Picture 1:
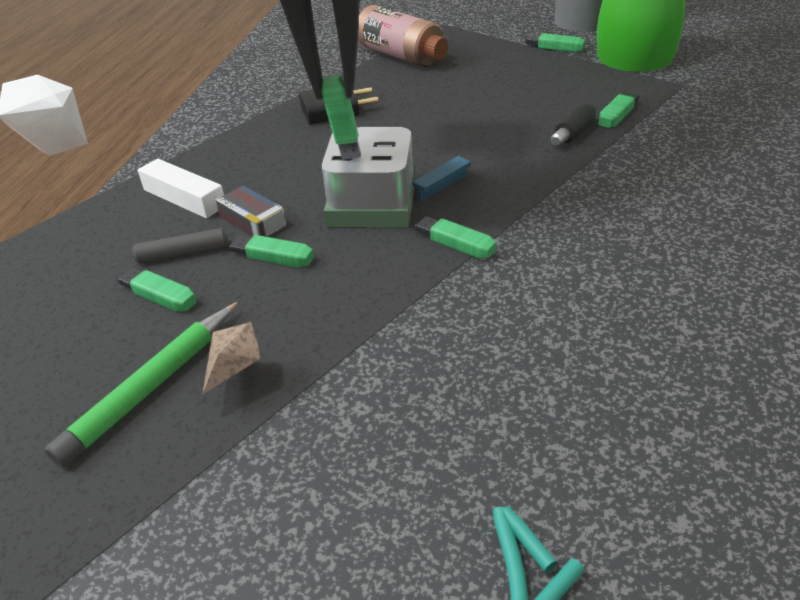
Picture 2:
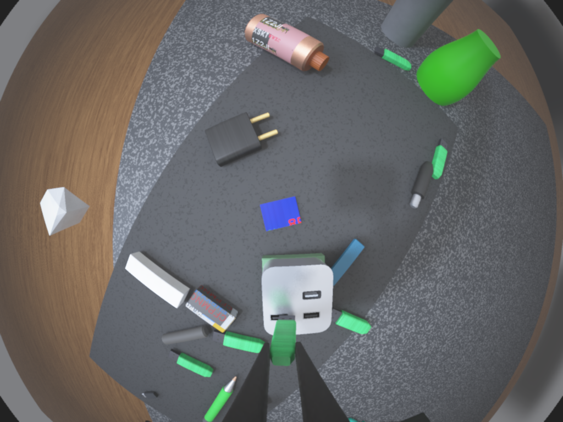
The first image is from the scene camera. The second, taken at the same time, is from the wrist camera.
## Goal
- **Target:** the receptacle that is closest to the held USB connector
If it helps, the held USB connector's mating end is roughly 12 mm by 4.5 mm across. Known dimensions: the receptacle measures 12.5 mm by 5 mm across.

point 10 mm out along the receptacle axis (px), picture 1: (340, 143)
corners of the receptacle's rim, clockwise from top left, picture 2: (270, 314), (287, 314), (287, 319), (270, 320)
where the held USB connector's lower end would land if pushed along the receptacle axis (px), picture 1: (351, 158)
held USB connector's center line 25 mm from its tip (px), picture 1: (342, 120)
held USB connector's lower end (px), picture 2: (287, 317)
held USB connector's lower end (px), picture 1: (351, 157)
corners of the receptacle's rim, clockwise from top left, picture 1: (332, 156), (352, 156), (351, 160), (331, 160)
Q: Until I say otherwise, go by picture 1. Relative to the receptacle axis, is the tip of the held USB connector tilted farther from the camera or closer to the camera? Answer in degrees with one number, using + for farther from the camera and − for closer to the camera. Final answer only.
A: -1
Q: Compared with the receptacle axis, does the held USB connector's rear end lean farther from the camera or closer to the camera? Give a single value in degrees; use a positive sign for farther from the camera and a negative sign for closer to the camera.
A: 1
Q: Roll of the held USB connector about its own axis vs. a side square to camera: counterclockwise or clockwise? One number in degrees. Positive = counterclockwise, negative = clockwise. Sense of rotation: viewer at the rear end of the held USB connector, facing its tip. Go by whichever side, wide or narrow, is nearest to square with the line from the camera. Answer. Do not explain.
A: -15
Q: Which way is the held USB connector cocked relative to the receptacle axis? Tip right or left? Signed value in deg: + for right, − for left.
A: 7
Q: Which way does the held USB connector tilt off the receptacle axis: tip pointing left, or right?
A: right
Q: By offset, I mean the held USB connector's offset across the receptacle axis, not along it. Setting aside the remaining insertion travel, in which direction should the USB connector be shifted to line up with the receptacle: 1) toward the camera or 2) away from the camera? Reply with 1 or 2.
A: 2
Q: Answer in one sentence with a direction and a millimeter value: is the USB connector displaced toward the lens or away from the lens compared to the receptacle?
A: It is displaced 1.4 mm toward the lens.
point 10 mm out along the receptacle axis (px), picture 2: (279, 323)
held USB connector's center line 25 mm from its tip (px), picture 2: (284, 335)
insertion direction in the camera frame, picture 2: [-0.05, 0.01, 1.00]
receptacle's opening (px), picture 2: (278, 317)
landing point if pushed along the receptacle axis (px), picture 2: (287, 317)
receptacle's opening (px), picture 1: (342, 158)
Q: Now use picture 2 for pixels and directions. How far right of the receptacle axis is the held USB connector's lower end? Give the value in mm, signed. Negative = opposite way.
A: 6.2
